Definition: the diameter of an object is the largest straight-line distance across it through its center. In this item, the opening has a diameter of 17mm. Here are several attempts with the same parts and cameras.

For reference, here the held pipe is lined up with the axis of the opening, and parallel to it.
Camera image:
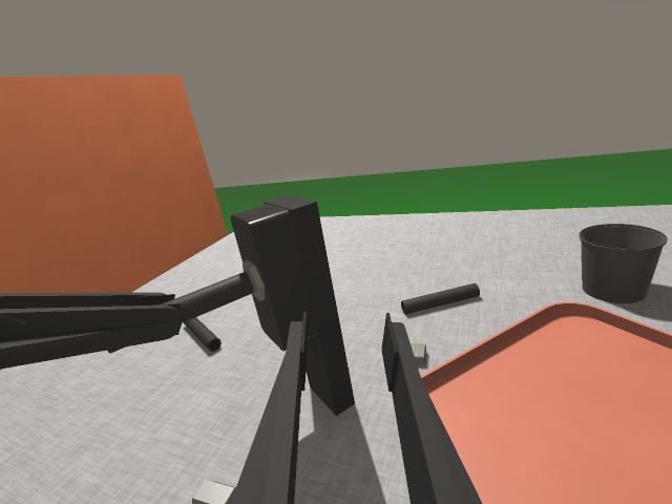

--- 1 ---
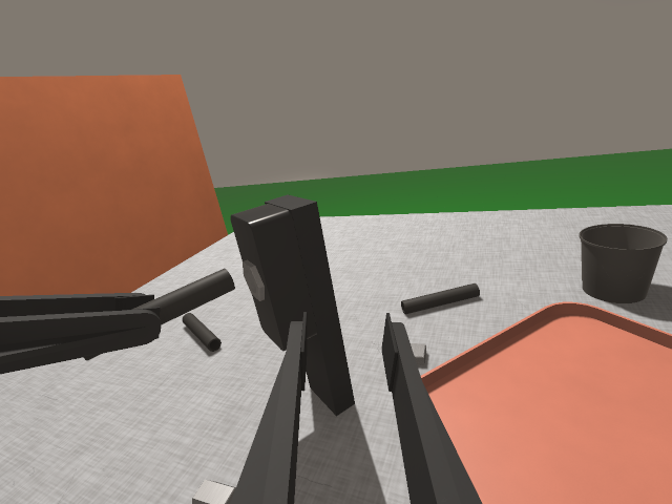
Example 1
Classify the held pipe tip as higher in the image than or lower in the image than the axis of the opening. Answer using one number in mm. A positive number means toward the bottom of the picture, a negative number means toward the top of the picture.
-7.0
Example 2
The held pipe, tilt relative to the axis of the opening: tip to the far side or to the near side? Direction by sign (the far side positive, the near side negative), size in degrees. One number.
+4
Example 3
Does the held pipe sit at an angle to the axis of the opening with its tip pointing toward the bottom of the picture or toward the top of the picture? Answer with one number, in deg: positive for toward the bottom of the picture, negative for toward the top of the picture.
-4
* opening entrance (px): [250, 281]

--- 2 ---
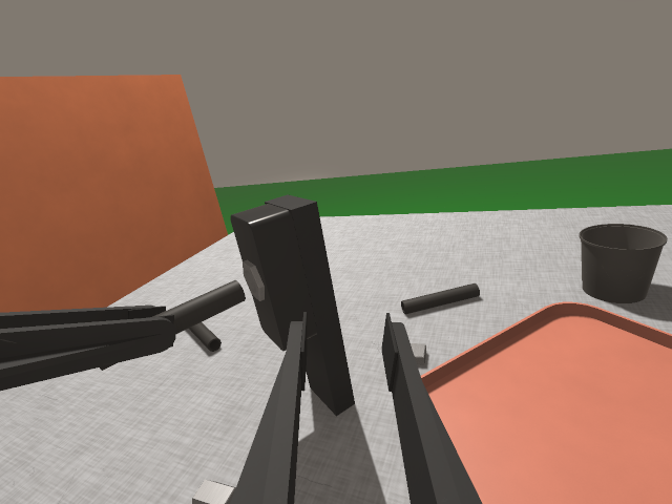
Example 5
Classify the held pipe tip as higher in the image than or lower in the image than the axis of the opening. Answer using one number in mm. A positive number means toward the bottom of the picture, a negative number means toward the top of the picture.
+2.7
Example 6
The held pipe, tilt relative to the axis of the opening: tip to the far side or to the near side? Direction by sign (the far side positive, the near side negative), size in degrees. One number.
+6
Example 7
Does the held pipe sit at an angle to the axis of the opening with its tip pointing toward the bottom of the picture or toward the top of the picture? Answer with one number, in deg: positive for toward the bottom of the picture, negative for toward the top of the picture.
-3
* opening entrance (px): [250, 281]

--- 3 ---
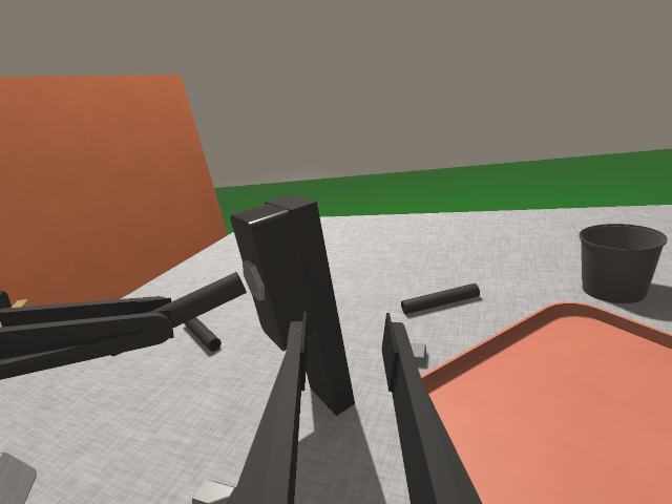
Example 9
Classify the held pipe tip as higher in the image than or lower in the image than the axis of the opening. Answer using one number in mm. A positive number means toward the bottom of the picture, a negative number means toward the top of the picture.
-1.9
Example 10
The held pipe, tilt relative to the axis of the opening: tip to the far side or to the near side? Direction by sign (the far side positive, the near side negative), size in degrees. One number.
-16
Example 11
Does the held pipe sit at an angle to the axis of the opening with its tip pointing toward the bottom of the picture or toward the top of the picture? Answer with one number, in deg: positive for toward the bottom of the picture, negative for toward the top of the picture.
-4
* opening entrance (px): [250, 281]

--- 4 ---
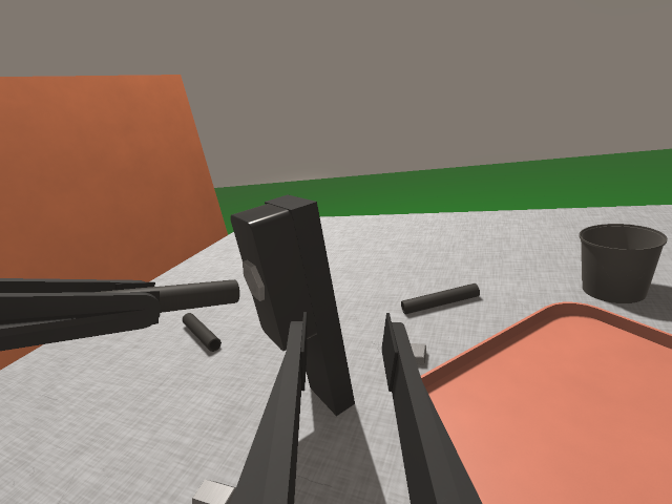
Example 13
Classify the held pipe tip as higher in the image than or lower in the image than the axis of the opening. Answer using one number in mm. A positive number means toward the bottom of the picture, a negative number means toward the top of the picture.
+2.1
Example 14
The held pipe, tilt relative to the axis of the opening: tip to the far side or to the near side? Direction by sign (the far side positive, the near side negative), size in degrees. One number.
+9
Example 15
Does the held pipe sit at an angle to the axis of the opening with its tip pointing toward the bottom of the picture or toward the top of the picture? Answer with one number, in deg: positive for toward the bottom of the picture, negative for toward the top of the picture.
+16
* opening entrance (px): [250, 281]

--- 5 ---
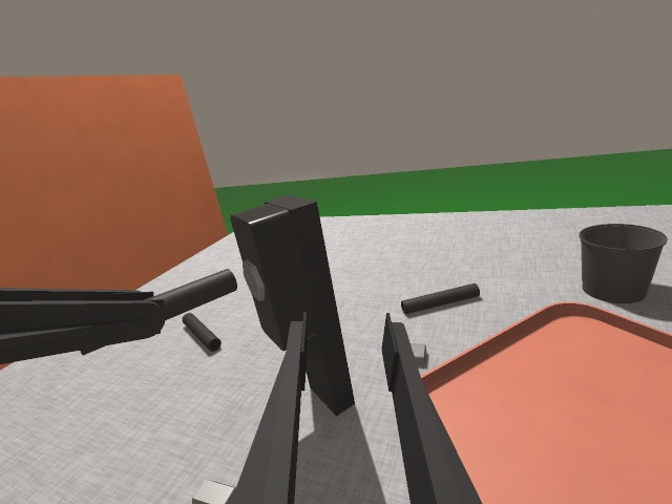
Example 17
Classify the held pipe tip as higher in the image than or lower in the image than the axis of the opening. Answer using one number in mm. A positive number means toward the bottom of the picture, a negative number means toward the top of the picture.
-5.9
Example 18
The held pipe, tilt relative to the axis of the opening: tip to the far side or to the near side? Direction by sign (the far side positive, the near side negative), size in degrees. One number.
+10
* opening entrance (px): [250, 281]

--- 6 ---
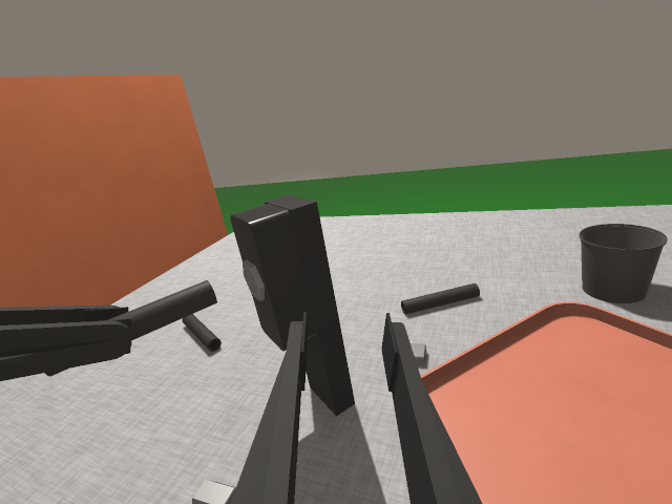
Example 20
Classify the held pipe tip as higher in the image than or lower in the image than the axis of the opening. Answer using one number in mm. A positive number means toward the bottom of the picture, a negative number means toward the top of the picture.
-3.4
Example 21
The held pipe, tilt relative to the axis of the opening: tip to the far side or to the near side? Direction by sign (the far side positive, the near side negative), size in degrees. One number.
+3
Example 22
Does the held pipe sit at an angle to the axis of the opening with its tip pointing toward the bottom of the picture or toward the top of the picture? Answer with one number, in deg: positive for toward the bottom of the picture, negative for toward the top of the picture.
-1
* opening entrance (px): [250, 281]

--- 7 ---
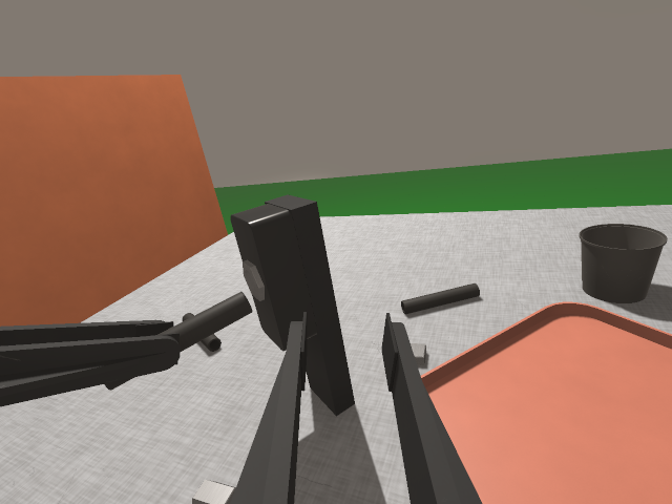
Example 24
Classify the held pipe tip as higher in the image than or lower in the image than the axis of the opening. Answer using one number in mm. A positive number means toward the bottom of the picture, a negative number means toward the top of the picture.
+11.4
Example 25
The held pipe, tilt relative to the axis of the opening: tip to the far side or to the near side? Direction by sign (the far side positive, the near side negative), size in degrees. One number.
-2
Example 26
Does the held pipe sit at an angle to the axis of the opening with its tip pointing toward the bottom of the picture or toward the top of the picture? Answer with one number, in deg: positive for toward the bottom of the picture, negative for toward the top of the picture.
-5
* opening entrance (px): [250, 281]
